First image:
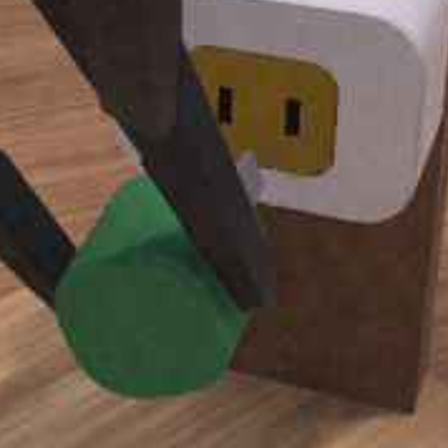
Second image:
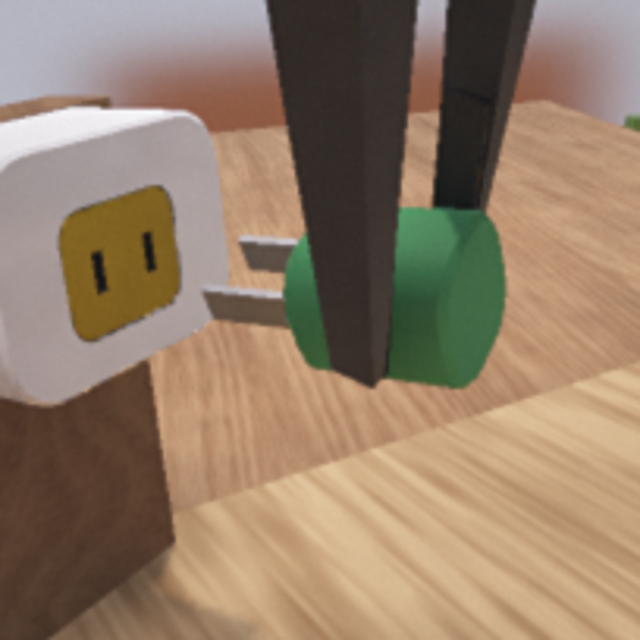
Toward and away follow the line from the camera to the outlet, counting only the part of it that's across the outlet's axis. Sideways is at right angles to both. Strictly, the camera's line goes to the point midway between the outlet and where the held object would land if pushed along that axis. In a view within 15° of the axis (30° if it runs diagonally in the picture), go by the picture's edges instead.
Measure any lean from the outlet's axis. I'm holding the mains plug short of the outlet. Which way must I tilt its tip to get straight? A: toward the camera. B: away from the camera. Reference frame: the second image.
B

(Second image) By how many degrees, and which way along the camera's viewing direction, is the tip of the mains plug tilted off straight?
3° toward the camera

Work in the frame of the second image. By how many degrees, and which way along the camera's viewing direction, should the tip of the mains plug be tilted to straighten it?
3° away from the camera

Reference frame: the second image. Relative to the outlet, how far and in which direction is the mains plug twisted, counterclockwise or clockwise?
It's twisted 22° counterclockwise.
